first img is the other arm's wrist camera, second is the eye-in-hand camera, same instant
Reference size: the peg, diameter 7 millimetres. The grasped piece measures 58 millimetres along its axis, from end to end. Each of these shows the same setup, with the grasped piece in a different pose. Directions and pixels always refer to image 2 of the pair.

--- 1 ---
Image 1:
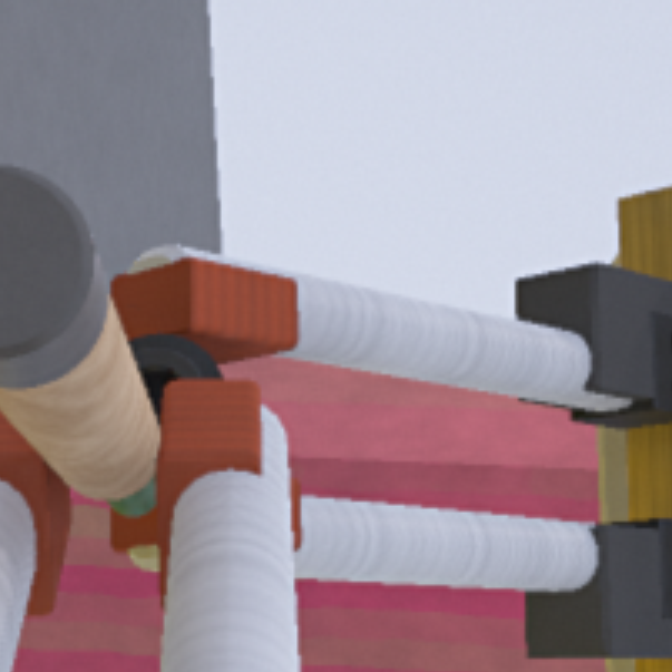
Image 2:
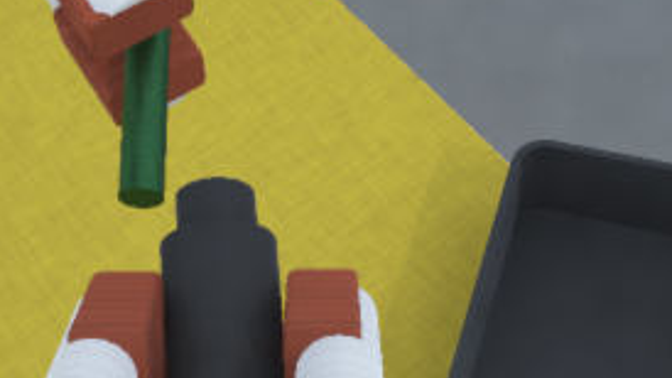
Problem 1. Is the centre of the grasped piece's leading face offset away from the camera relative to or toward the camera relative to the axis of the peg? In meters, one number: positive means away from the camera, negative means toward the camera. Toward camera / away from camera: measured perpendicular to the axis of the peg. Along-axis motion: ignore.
-0.0042
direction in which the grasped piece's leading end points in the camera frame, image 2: [-0.09, -0.93, 0.35]
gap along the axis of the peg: 0.0009 m

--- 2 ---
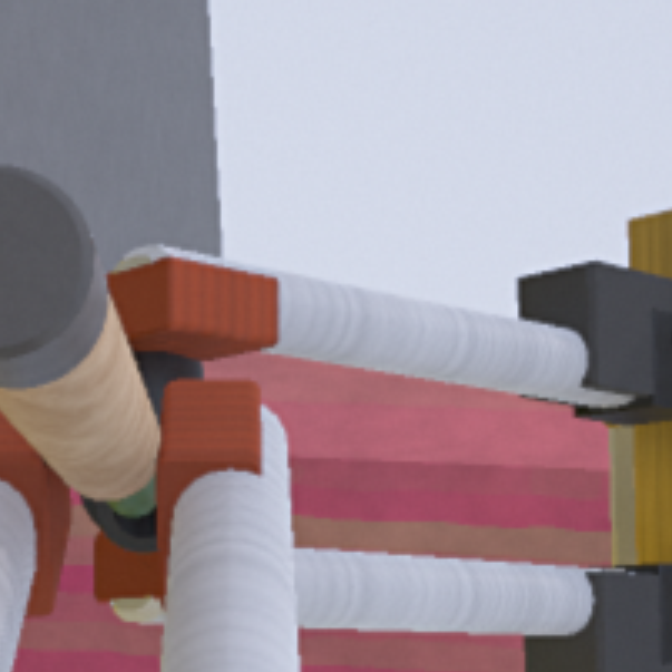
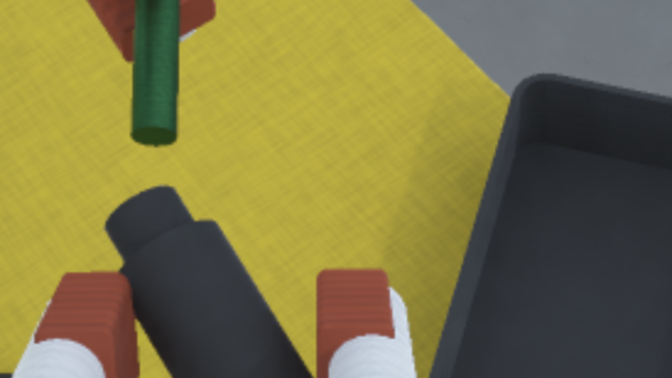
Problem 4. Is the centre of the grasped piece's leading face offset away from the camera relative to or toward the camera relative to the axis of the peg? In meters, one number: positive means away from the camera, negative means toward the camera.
-0.0003
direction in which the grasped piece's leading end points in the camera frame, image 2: [-0.52, -0.83, 0.20]
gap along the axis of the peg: 0.0118 m

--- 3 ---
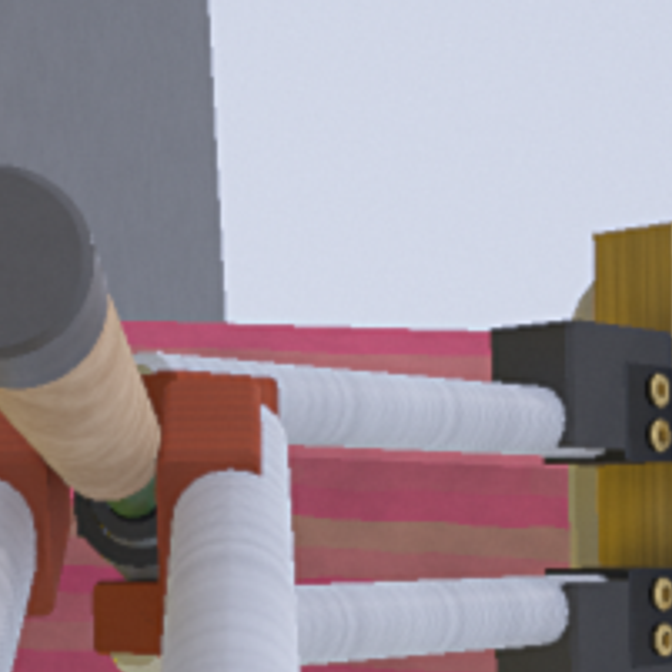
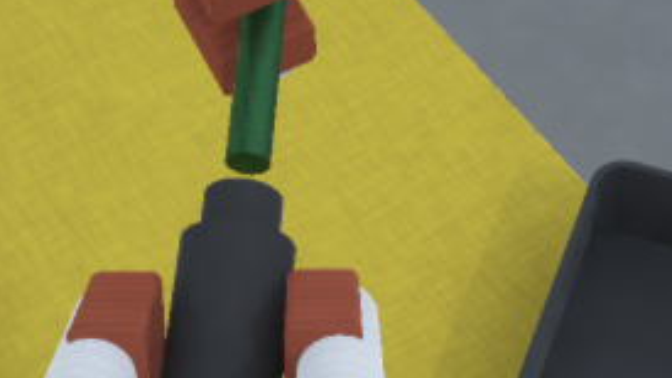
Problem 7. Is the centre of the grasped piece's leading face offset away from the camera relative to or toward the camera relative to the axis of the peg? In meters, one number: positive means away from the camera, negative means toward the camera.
0.0001
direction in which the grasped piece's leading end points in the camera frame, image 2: [0.08, -0.92, 0.38]
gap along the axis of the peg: 0.0054 m

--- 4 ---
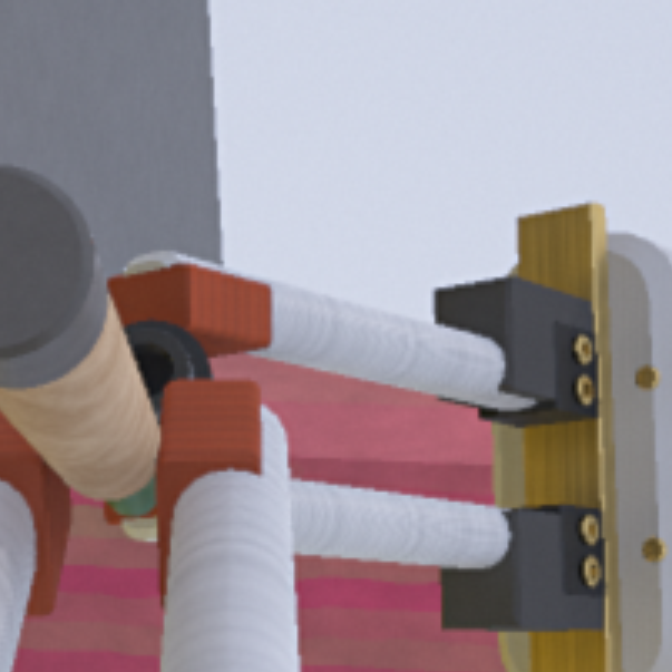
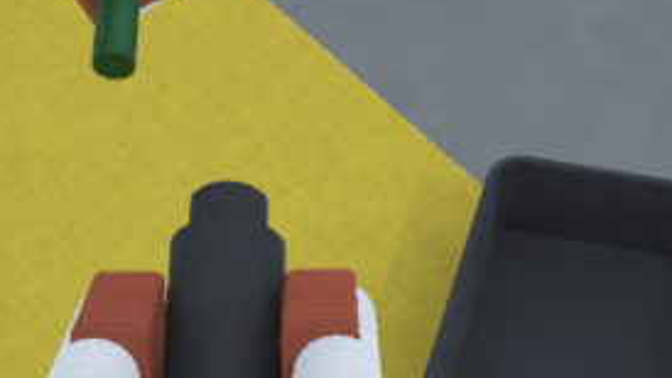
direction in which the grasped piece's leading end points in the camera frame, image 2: [-0.02, -0.88, 0.48]
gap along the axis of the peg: 0.0260 m

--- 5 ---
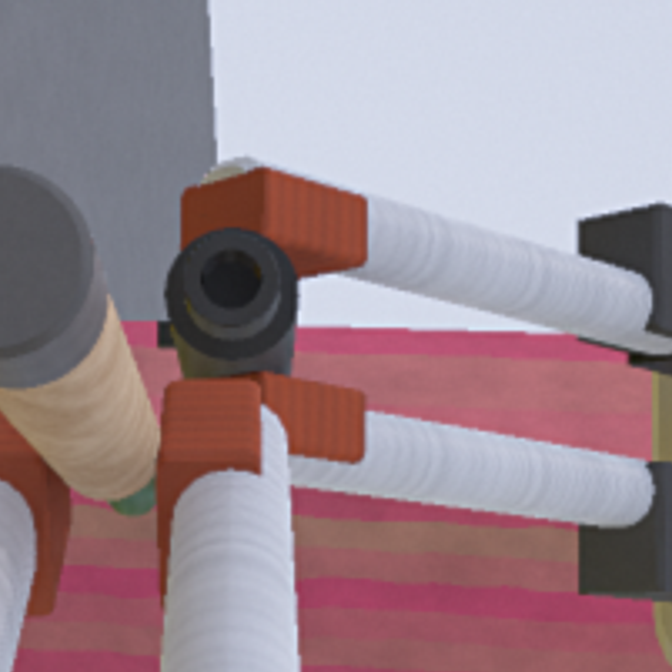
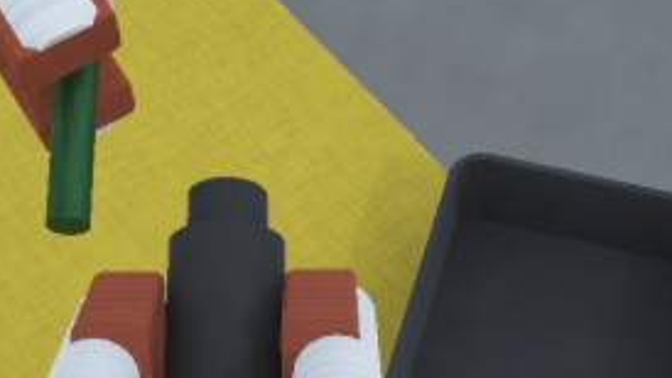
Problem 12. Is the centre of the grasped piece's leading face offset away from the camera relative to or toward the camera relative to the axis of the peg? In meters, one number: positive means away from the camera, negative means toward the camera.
-0.0149
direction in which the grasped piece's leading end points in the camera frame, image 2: [-0.02, -0.94, 0.34]
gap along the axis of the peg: 0.0001 m
